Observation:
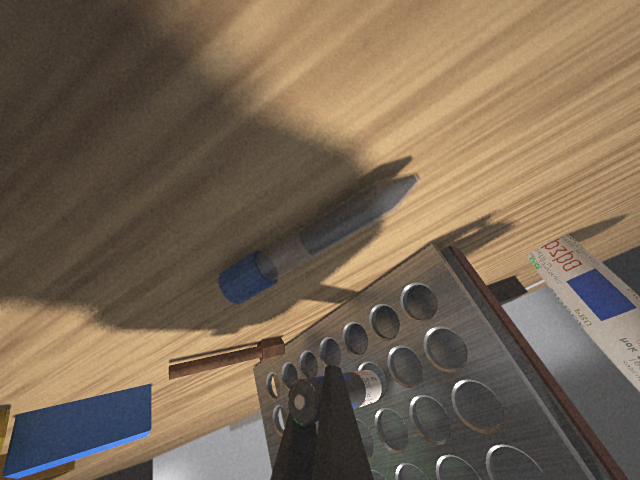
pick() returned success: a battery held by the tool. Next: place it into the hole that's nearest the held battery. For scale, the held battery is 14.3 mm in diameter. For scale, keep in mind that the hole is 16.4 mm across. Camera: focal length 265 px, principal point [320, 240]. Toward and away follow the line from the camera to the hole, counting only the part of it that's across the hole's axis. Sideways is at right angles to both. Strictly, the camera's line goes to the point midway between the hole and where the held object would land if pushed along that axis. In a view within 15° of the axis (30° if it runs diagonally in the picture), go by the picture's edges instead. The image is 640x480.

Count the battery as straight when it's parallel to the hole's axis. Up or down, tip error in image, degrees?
Down 3°

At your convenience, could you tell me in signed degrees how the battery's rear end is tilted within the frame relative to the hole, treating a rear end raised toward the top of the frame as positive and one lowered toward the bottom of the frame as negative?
+3°

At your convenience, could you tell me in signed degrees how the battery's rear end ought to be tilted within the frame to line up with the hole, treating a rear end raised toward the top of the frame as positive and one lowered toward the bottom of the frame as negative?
-3°

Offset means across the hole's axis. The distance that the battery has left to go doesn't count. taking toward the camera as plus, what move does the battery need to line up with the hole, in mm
-1.7 mm

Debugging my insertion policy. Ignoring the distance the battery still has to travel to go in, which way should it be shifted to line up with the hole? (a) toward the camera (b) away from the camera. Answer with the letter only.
b

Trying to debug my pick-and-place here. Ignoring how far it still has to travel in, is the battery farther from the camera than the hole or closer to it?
Closer

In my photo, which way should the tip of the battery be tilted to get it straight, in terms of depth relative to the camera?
Toward the camera

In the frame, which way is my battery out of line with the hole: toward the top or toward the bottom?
bottom
